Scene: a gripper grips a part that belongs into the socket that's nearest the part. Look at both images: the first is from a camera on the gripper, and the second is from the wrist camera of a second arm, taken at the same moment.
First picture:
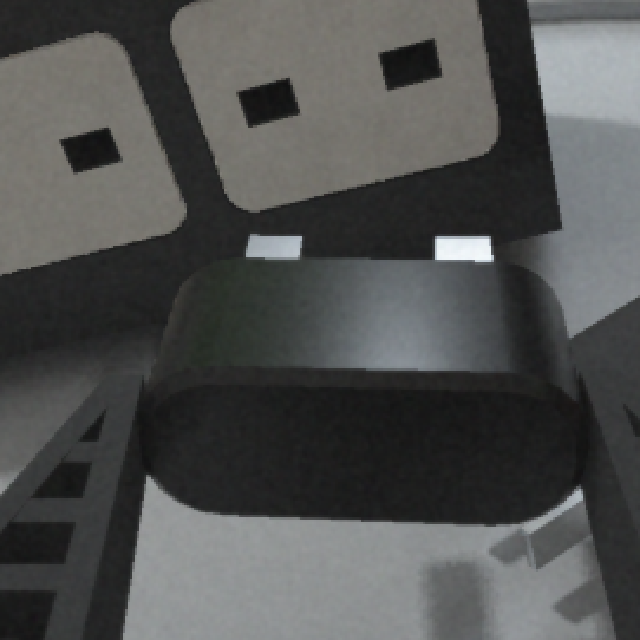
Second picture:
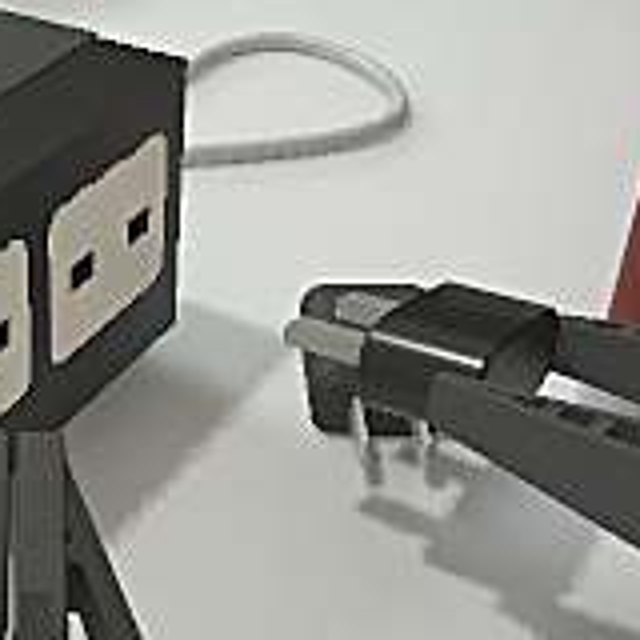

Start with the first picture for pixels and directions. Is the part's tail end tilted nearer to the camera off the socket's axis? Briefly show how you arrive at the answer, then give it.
If it were straight, the part would be seen about 31° from end-on
It's seen about 28° from end-on
Its tail end leans 31 - 28 = 3° nearer to the camera, so its leading end points further from the camera
Final answer: yes
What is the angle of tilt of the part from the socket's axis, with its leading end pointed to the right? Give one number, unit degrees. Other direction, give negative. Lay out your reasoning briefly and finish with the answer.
Leading end at (368, 249)
30 mm back along its center line: (360, 392)
If it were straight, that would be at (378, 406)
The difference has a component of 17.7 px to the left
At about 10.14 px/mm, that's 17.7 / 10.14 = 1.7 mm
Its tail end leans asin(1.7 / 30) = 3° that way, so its leading end points to the right
Final answer: 3
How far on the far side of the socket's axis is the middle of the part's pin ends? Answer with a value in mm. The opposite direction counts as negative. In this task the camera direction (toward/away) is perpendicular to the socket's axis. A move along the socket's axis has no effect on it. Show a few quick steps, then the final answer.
The first picture: leading end at (368, 249), socket at (338, 84)
The second picture: leading end at (317, 316), socket at (110, 248)
Let g be the gap along the axis, d the offset away from the first picture's camera, and s the offset to the right in the first picture
s ≈ 2.8 mm
In the first picture it looks 19.4 mm out along the axis: 0.39 g + 0.92 d - 0.02 s = 19.4
In the second picture it looks 42.0 mm out along the axis: 0.89 g + 0.18 d + 0.42 s = 42.0
Solving: g = 45.5 mm, d = 1.9 mm
Final answer: 1.9
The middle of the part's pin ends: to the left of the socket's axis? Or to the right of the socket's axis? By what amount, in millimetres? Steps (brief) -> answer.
Leading end at (368, 249), socket at (338, 84)
Gap along the axis ≈ 45.5 mm
Pushed straight in, it lands at (357, 92)
Its miss has a component of 18.5 px to the right
Scale that way ≈ 6.65 px/mm
Offset = 18.5 / 6.65 = 2.8 mm
Final answer: 2.8 mm right
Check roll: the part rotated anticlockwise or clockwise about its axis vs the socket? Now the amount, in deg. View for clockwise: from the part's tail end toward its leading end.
14 degrees clockwise
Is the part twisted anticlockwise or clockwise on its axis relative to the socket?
clockwise
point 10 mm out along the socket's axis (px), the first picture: (339, 112)
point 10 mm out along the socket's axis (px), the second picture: (152, 261)
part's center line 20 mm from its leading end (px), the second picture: (414, 342)
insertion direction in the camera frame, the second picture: [-0.83, -0.34, 0.45]
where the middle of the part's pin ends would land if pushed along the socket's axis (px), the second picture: (116, 252)
